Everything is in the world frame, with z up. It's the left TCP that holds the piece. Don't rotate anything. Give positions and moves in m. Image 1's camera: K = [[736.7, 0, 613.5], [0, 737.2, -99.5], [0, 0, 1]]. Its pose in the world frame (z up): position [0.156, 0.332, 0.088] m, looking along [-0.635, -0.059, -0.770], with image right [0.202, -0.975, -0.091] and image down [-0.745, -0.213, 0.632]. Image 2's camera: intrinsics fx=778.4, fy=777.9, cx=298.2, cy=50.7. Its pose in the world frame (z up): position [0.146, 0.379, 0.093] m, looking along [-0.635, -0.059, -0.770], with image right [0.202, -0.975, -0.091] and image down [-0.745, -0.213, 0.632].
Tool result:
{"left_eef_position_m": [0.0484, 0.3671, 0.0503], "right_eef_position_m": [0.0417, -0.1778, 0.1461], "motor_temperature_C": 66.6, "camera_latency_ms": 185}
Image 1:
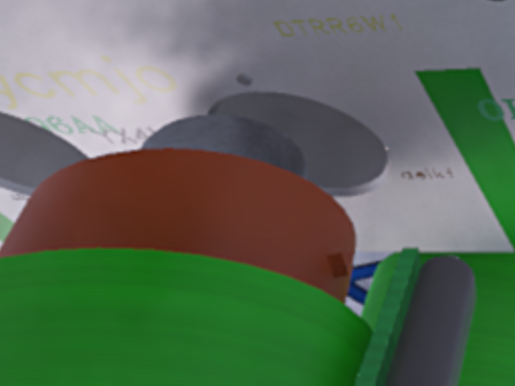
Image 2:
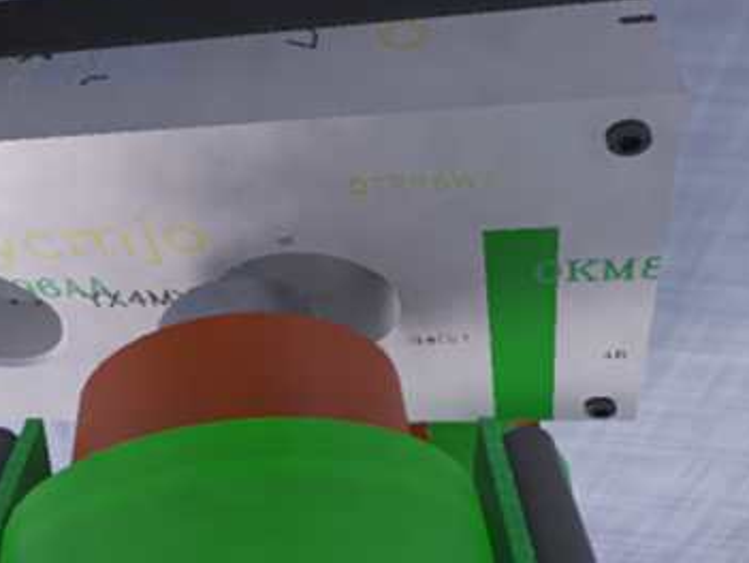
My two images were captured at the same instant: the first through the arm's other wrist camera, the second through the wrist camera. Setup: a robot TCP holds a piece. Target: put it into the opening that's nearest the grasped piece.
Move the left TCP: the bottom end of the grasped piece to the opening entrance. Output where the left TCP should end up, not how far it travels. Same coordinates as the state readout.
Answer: [0.0497, 0.3578, 0.0471]
